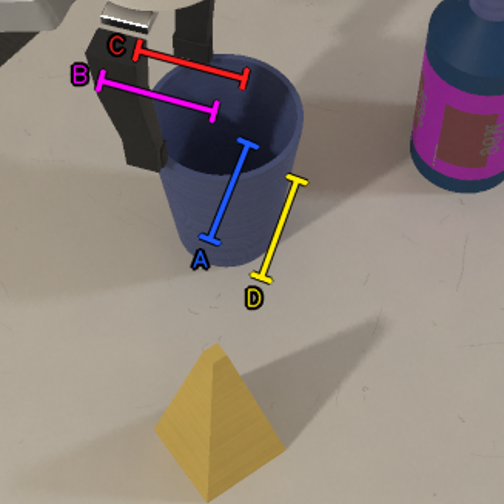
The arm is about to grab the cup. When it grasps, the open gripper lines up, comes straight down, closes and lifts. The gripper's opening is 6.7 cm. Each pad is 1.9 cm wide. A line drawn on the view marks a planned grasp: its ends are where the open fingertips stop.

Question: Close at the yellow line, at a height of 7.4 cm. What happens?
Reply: A finger hits the cup on the way in.
